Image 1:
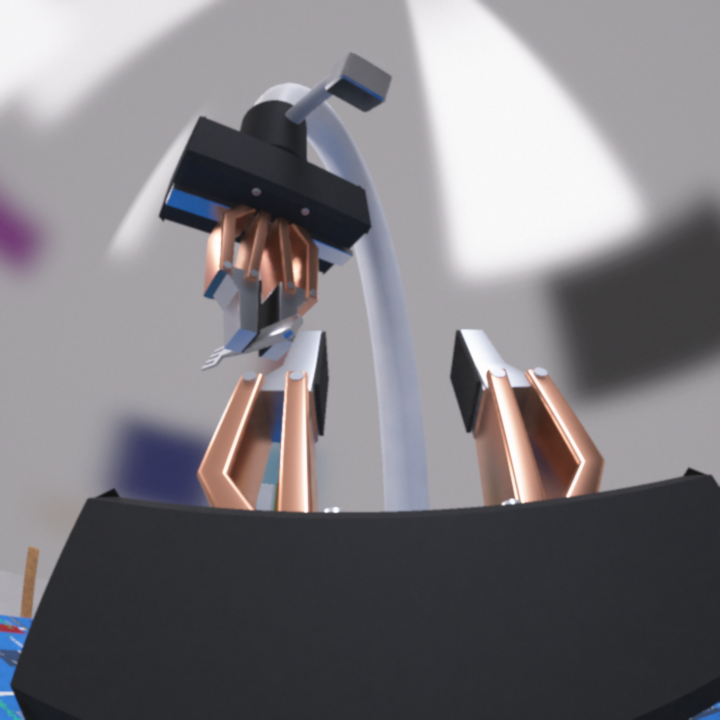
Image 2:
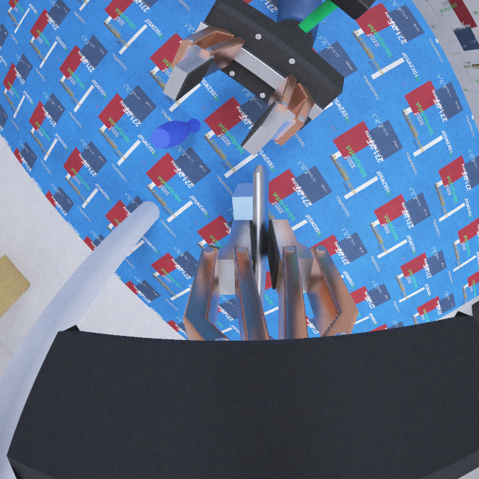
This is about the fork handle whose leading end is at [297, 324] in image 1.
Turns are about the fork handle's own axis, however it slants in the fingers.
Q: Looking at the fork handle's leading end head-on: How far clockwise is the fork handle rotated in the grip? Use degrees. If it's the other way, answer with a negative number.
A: +28.3
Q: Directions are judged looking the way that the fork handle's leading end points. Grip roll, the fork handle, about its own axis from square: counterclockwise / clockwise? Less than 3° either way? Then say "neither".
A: counterclockwise
